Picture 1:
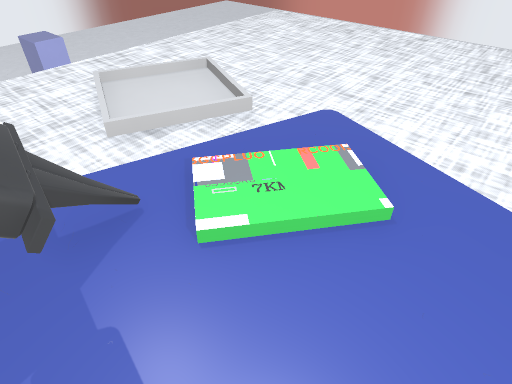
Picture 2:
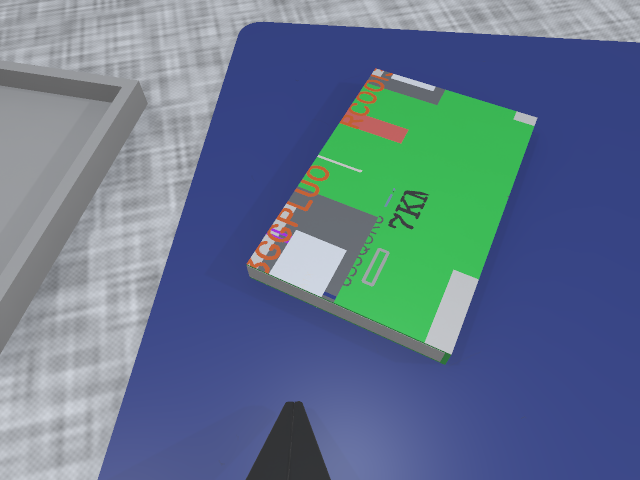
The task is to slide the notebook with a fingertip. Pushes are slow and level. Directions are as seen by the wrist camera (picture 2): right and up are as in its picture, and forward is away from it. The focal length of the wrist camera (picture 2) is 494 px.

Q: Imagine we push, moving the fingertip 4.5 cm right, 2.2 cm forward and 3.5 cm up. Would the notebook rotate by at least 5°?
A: Yes.

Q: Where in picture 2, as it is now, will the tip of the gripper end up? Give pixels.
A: (415, 296)

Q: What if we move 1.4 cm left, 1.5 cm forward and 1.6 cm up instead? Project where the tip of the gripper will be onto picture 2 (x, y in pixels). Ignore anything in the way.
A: (257, 348)

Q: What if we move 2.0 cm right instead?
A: (354, 405)
